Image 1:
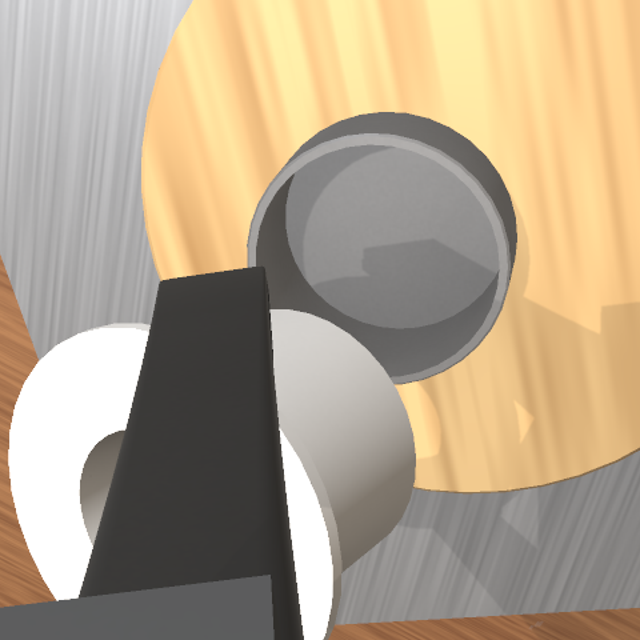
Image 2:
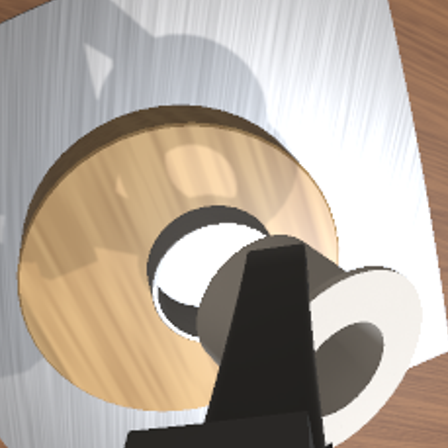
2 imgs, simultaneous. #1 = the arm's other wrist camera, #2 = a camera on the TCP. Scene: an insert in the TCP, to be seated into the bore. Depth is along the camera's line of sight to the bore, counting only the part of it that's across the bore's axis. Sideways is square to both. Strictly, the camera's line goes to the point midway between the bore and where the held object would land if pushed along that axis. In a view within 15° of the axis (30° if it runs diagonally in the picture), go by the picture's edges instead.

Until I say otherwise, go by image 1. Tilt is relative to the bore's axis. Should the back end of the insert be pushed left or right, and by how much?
Right, 20°
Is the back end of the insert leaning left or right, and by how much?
Left, 20°
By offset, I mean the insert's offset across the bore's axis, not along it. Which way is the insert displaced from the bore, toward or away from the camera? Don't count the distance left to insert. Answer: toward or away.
away
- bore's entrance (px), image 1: (374, 266)
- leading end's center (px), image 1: (297, 437)
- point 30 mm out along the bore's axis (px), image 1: (337, 340)
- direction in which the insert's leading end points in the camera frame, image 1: [0.59, -0.36, 0.73]
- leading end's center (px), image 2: (260, 302)
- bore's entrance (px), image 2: (220, 286)
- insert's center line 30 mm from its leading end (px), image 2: (333, 363)
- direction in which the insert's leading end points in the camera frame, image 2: [-0.59, -0.52, 0.62]
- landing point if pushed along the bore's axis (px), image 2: (232, 244)
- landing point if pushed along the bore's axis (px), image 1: (343, 341)
